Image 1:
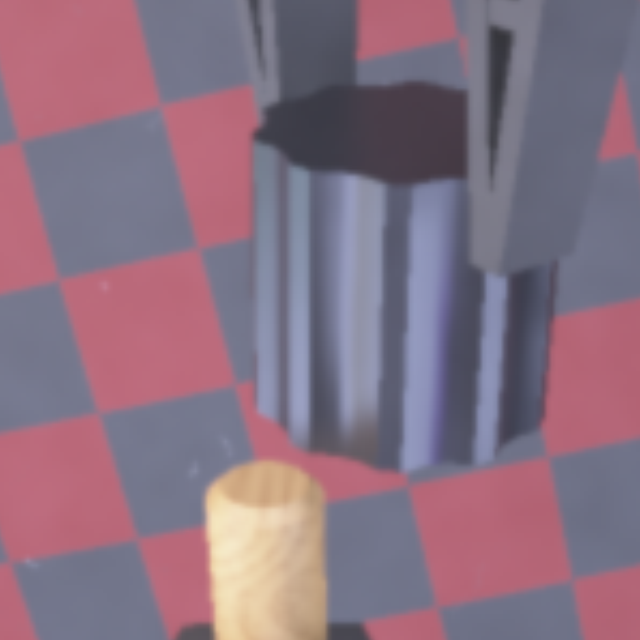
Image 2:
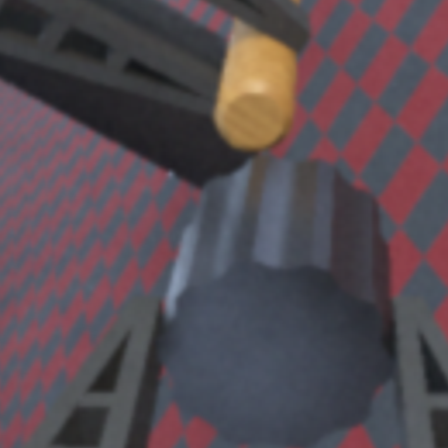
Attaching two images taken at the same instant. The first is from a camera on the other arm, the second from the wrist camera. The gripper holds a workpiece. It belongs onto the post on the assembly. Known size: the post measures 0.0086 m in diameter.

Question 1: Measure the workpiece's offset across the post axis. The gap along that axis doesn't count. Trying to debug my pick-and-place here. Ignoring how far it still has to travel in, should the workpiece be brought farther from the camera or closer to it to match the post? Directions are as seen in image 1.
Closer
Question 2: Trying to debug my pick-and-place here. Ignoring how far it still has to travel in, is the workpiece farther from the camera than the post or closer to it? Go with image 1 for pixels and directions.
Farther
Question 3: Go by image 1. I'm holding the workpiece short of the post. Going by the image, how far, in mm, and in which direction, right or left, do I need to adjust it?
10.4 mm, left
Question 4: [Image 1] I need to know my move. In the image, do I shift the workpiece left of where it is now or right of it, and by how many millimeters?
Left of it, 10.4 mm
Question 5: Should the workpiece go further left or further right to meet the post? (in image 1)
left
